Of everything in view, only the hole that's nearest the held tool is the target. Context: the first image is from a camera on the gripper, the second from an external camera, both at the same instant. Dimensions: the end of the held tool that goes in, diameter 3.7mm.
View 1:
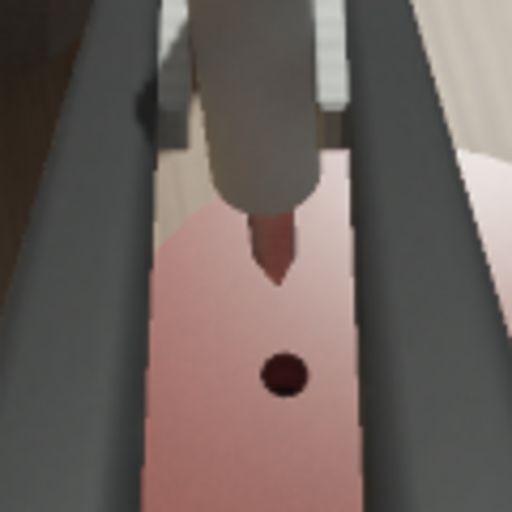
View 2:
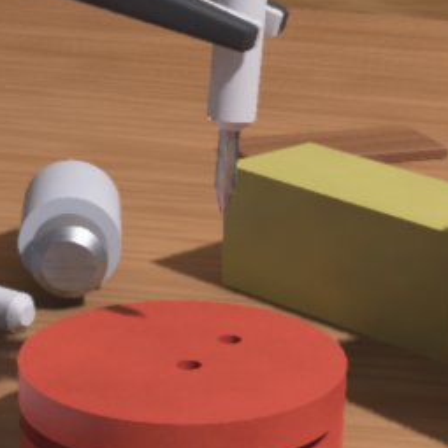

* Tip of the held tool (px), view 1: (277, 283)
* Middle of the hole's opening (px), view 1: (285, 375)
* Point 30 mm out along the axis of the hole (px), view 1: (289, 224)
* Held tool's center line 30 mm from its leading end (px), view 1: (257, 80)
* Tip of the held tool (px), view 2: (222, 215)
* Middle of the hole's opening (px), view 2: (229, 339)
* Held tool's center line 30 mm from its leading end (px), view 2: (237, 49)
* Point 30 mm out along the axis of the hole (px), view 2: (232, 183)
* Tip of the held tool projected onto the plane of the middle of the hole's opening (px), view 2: (220, 336)
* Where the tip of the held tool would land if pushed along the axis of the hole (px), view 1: (275, 396)
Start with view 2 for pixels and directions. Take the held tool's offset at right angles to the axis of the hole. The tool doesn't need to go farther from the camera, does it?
No, it doesn't.
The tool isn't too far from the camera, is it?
Yes, it is.
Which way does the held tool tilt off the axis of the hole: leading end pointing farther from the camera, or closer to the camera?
Closer
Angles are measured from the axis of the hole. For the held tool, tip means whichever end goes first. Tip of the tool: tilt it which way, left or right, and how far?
3.9° to the right
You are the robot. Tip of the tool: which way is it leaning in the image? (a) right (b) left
b
